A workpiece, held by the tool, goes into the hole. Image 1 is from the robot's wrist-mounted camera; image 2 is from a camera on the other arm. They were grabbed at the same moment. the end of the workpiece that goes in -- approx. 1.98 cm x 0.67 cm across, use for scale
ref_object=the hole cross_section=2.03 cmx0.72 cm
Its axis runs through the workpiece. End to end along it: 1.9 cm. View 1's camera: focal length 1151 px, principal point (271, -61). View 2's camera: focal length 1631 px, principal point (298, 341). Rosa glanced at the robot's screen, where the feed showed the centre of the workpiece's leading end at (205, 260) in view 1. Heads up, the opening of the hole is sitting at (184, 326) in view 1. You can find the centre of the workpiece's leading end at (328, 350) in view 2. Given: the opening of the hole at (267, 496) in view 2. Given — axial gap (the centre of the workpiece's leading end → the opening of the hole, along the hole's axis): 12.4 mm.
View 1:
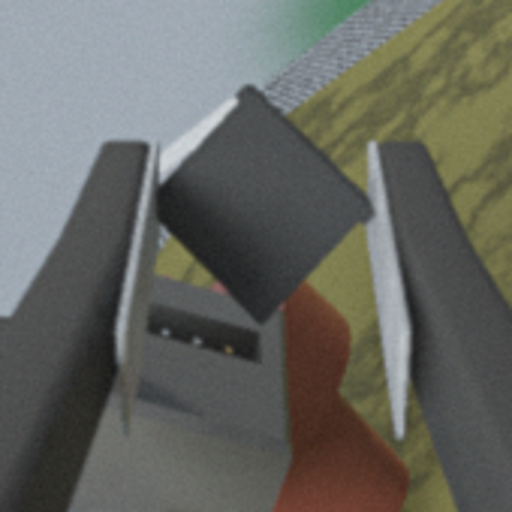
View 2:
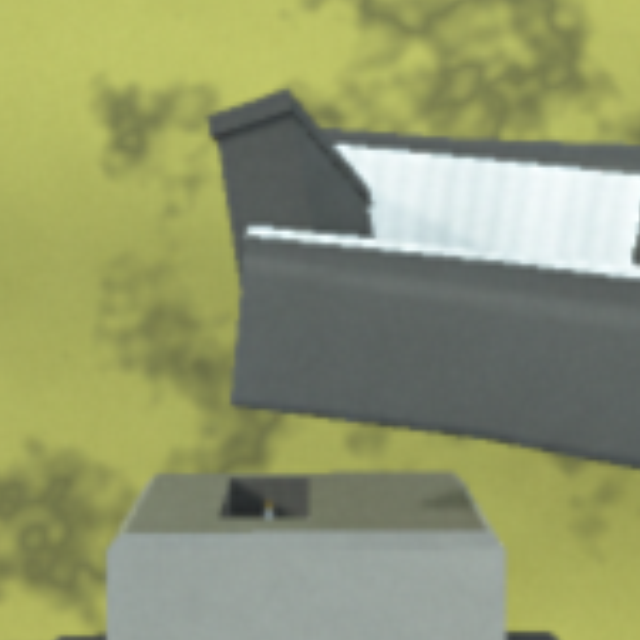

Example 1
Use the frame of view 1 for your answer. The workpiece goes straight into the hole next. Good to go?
Not yet. Tilt the workpiece's tail end 24° to the left and 13° toward the viewer, pivoting on its leading end. Roll it 19° anticlockwise, as seen from its tail end. Move the workpiece 5.3 mm away from the viewer. Then push it straight in.
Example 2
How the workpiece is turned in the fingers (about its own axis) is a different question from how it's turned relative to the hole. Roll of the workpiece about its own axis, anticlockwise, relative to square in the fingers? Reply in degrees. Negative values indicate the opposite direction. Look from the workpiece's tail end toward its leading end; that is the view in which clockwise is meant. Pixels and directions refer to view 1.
-11
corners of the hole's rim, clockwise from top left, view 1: (110, 290), (260, 332), (261, 364), (104, 321)
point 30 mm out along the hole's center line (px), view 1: (257, 114)
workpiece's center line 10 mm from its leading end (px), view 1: (262, 199)
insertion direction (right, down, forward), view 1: [-0.31, 0.93, 0.22]
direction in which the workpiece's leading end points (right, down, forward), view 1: [-0.68, 0.73, 0.01]
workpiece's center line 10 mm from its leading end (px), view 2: (309, 243)
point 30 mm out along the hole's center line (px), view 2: (264, 138)
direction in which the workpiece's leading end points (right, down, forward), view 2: [0.16, 0.92, -0.37]
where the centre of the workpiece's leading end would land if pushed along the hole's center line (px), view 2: (328, 498)
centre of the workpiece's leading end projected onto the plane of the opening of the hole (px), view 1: (175, 348)
